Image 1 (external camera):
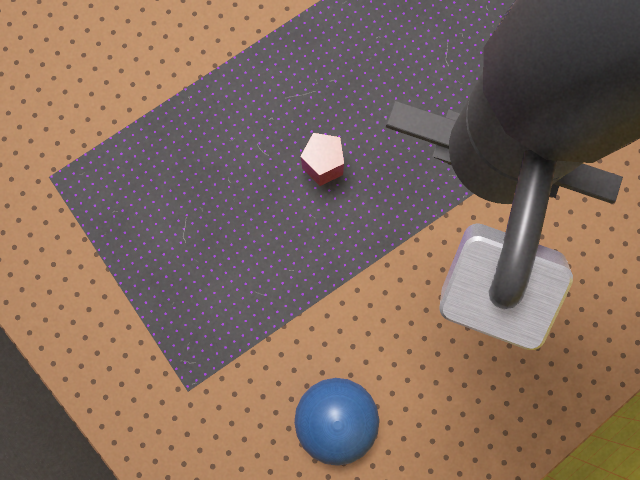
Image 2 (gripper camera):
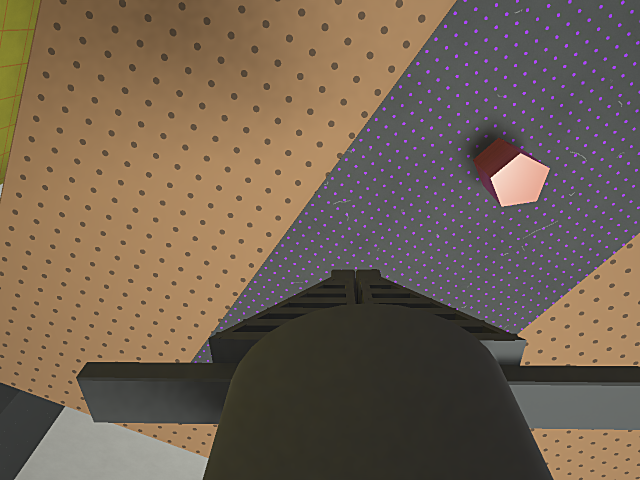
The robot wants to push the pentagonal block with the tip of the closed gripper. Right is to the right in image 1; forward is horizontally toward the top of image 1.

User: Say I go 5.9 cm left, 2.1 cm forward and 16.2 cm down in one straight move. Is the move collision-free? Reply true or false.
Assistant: true
